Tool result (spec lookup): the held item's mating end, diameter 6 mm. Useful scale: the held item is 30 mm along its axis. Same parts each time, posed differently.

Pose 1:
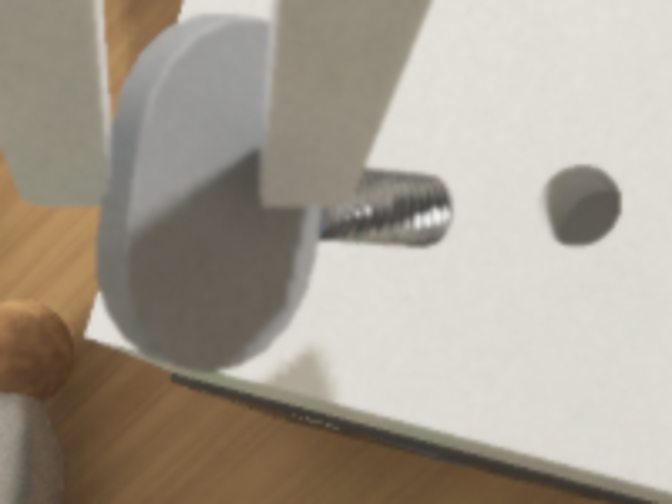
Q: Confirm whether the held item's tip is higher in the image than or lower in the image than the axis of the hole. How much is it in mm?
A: lower, 2 mm
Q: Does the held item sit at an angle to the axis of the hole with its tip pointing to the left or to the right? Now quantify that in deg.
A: right, 27.5°
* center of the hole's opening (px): (579, 205)
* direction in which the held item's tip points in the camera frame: [0.80, 0.03, 0.60]

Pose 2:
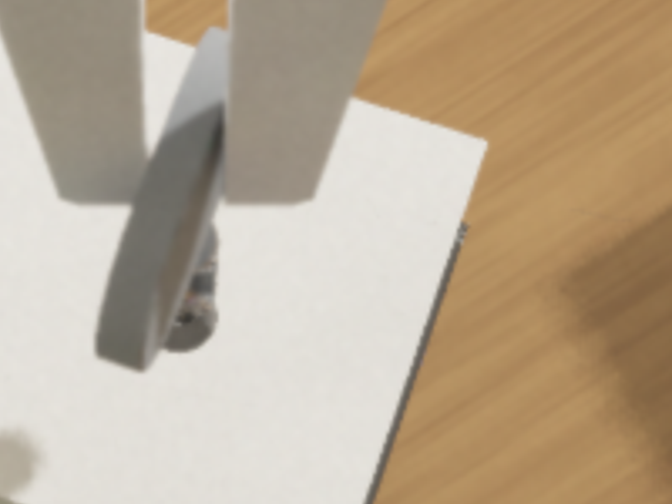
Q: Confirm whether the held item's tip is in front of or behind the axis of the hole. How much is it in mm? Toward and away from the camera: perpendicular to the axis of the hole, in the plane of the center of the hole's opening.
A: in front, 2 mm
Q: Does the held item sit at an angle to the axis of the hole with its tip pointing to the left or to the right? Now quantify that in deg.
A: 0.0°
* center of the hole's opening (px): (178, 316)
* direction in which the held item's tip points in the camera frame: [0.03, 0.29, 0.96]
